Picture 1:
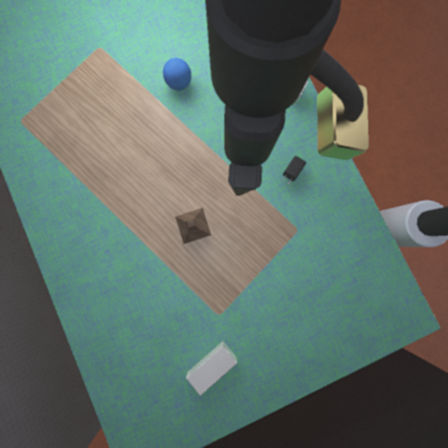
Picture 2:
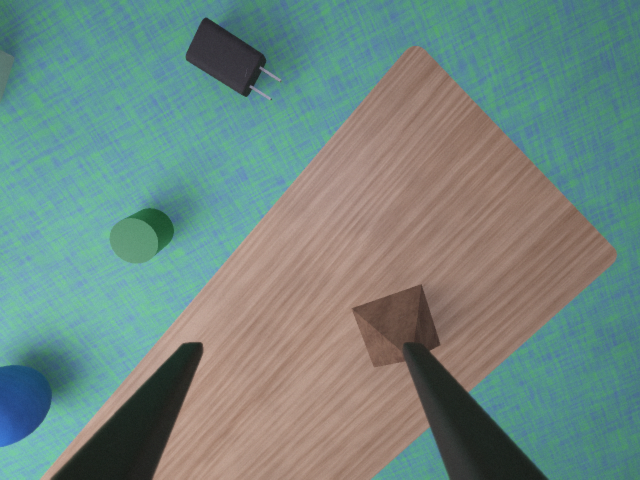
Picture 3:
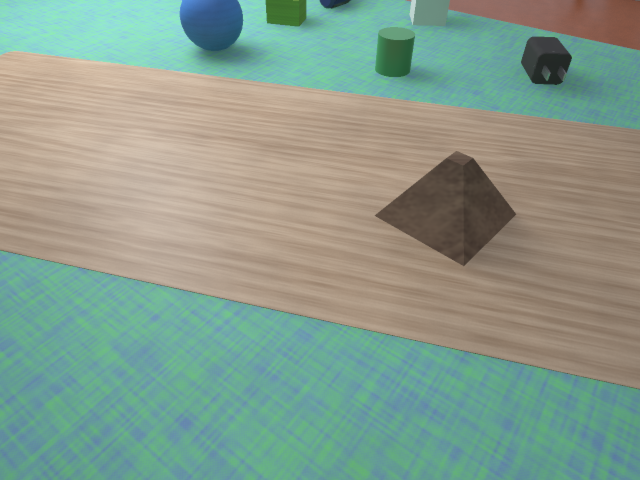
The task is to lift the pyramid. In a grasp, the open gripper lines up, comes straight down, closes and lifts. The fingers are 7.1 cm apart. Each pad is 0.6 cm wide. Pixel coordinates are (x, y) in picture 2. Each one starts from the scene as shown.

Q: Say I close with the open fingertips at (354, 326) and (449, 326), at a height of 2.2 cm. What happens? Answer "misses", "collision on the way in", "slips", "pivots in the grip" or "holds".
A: slips

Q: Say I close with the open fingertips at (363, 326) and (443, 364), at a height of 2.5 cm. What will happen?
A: It slips out of the fingers as they lift.
